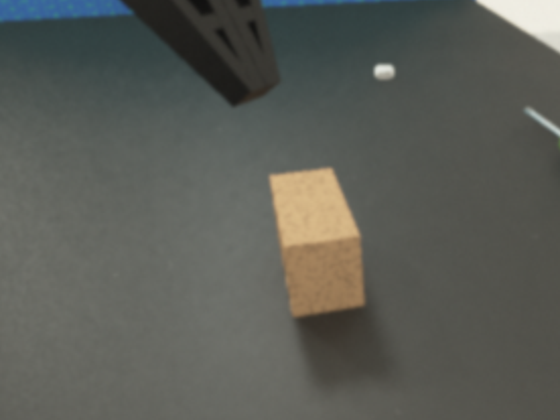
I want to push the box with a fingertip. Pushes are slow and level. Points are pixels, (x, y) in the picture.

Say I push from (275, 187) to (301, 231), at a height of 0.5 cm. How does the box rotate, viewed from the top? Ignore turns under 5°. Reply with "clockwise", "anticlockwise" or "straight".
straight

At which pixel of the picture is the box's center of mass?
(313, 235)

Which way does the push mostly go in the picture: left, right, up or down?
down
